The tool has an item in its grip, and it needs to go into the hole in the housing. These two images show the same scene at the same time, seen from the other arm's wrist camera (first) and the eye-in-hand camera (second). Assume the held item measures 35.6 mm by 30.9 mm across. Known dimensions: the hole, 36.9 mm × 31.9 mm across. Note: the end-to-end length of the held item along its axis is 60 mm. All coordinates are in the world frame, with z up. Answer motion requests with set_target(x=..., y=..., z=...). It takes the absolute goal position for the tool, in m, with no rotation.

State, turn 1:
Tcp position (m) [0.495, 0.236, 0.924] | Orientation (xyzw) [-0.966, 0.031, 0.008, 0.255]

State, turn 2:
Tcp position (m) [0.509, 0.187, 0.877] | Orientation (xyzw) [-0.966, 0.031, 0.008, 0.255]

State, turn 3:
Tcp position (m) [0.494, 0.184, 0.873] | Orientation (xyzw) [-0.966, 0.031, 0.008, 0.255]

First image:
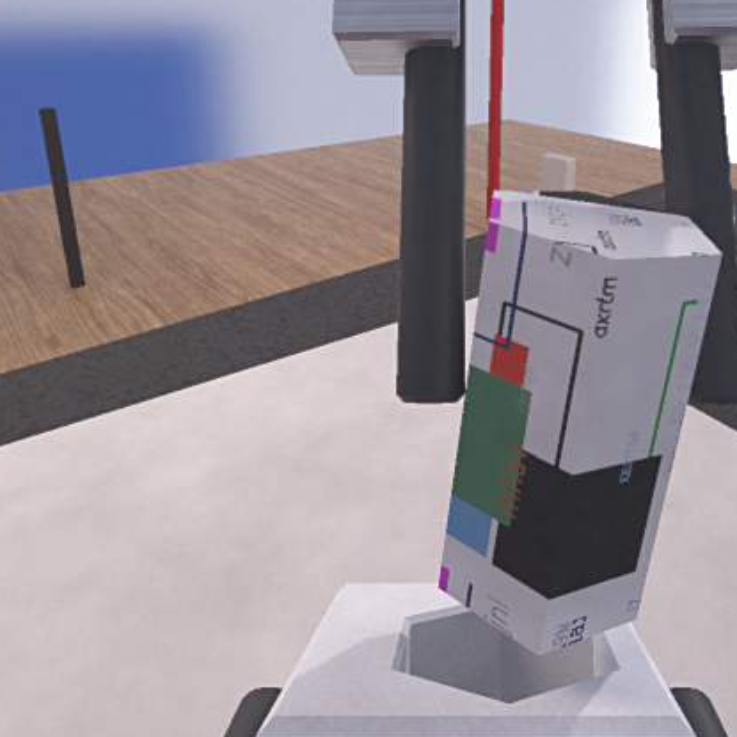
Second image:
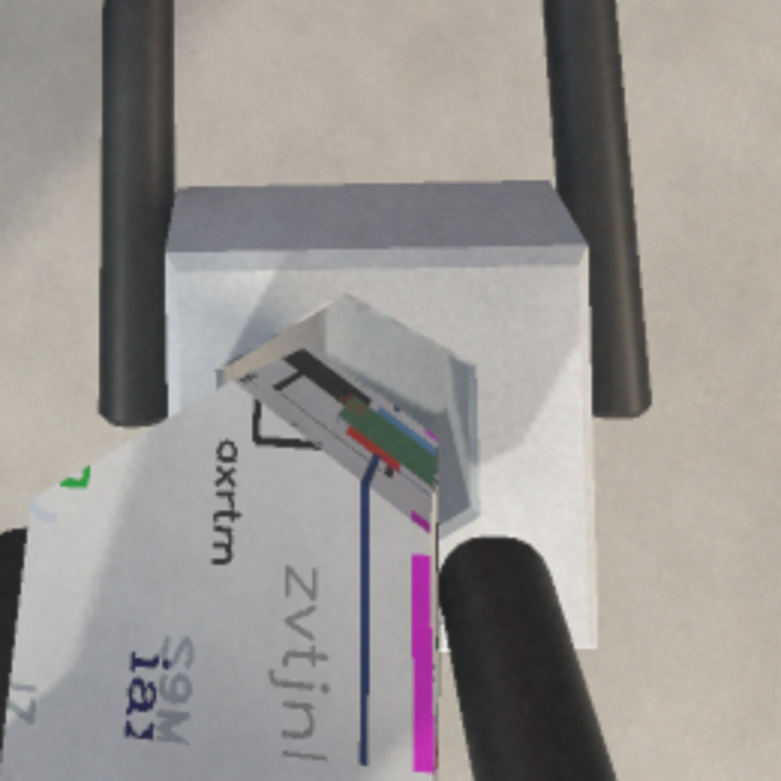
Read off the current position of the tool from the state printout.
[0.494, 0.184, 0.873]
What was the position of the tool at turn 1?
[0.495, 0.236, 0.924]
